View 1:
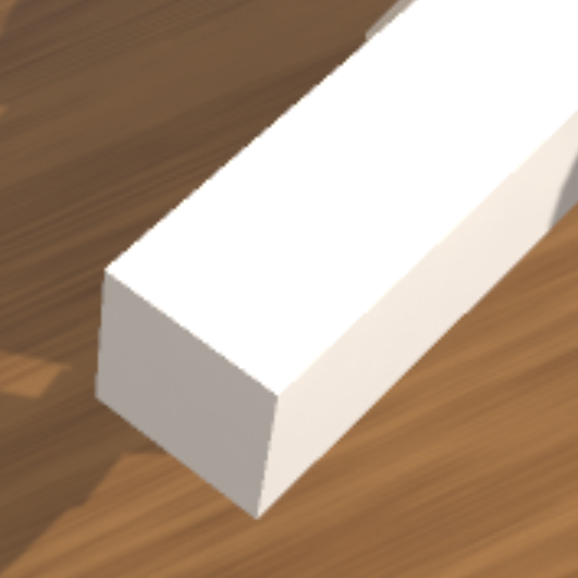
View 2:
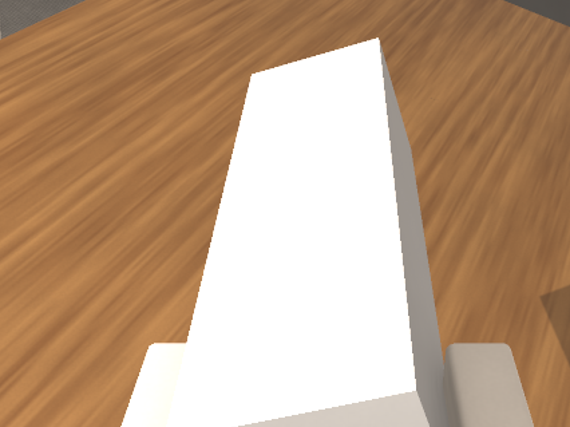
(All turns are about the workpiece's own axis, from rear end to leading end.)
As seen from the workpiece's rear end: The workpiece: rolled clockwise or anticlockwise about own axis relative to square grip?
anticlockwise
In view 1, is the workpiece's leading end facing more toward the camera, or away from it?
toward
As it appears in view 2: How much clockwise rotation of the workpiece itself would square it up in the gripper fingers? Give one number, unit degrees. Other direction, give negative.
17
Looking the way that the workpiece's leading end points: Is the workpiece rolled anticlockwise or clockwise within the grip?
anticlockwise
